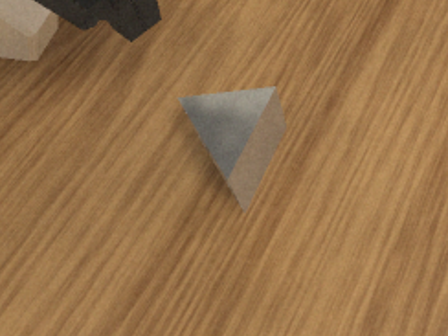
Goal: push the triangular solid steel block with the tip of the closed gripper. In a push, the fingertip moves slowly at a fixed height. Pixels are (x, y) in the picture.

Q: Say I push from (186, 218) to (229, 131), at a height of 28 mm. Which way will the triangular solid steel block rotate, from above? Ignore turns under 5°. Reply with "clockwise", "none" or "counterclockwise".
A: counterclockwise
